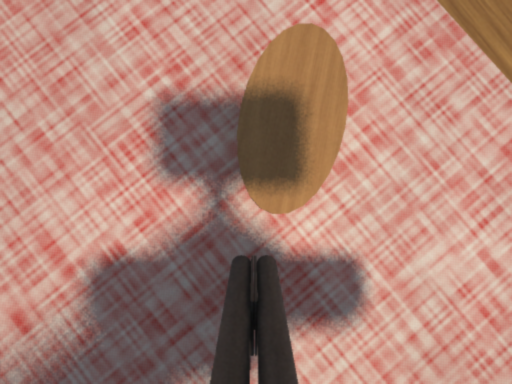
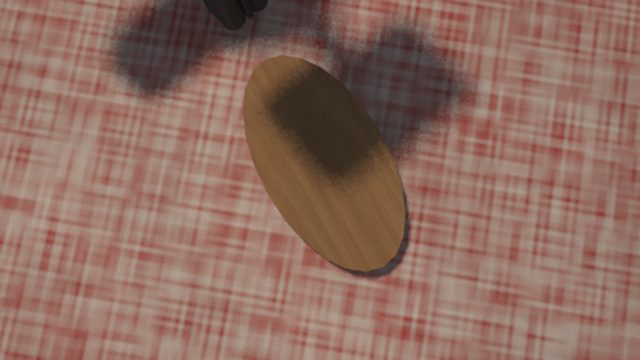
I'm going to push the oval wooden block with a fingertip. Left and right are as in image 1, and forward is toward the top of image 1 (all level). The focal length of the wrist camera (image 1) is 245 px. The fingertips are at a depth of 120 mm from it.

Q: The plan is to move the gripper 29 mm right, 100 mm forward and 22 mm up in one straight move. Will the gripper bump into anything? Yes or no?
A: Yes
